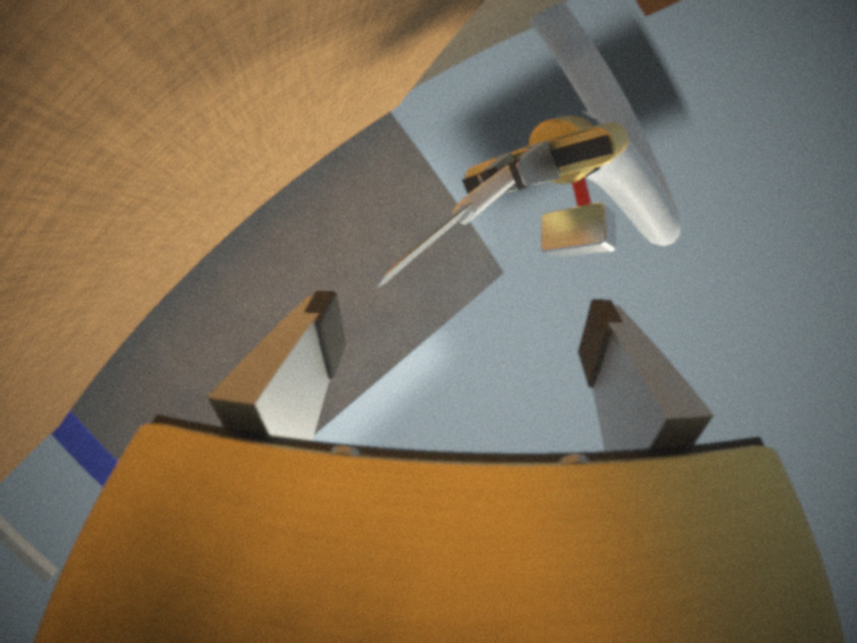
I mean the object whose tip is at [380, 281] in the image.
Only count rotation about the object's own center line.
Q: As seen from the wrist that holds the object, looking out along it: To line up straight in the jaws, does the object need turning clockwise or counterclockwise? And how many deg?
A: counterclockwise, 26 degrees

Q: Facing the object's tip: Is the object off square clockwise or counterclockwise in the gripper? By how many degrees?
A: counterclockwise, 26 degrees
